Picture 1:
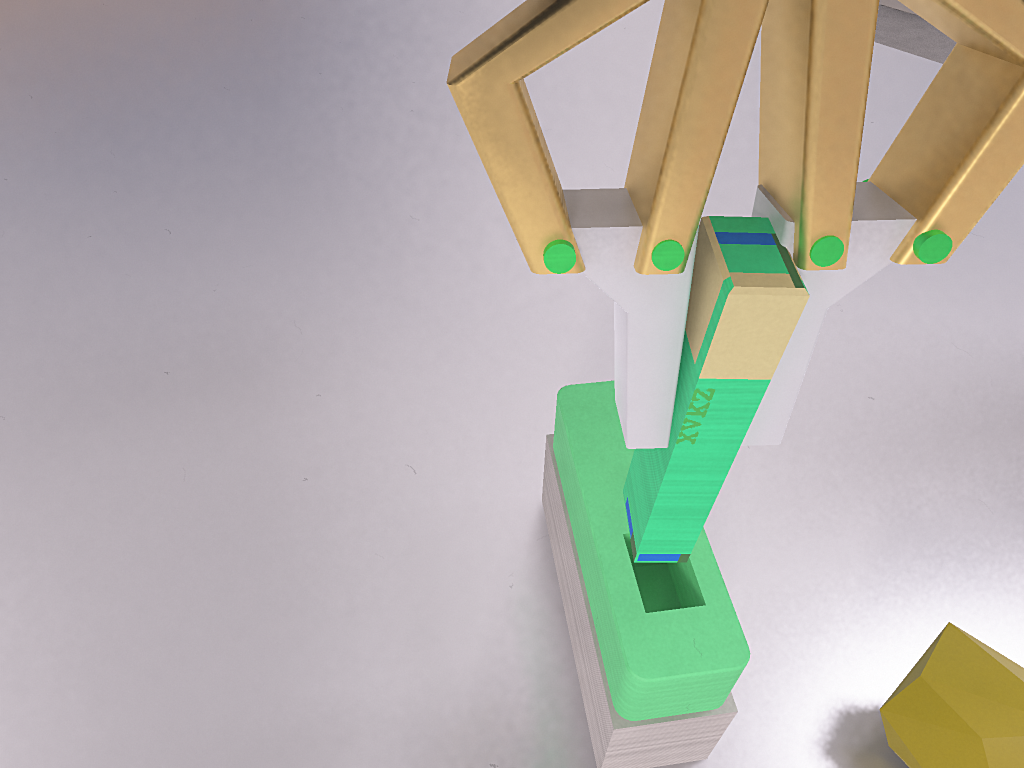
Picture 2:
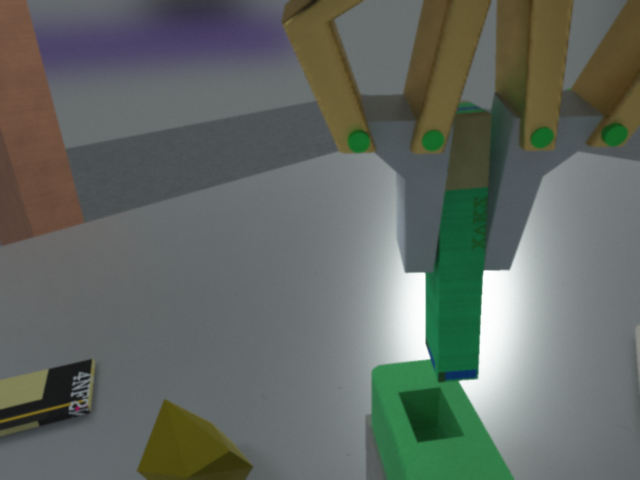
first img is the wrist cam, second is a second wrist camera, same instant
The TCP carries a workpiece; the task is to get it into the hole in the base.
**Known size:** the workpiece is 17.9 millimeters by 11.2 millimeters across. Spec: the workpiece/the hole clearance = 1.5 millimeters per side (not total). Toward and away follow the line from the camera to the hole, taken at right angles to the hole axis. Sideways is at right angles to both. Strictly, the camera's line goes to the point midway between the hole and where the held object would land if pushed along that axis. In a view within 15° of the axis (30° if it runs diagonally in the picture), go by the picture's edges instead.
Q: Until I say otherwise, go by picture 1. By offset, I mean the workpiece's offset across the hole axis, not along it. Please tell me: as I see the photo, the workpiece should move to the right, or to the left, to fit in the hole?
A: To the right
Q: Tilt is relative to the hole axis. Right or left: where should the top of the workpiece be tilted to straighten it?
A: left
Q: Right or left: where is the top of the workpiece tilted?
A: right
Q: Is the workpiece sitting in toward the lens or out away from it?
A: in
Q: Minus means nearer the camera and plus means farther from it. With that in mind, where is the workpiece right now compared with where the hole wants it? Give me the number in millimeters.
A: -2.5 mm
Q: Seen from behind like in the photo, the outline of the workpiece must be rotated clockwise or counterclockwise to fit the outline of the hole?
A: counterclockwise
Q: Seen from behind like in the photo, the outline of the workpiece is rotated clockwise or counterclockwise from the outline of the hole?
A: clockwise
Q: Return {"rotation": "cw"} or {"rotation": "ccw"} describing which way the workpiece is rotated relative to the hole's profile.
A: {"rotation": "cw"}
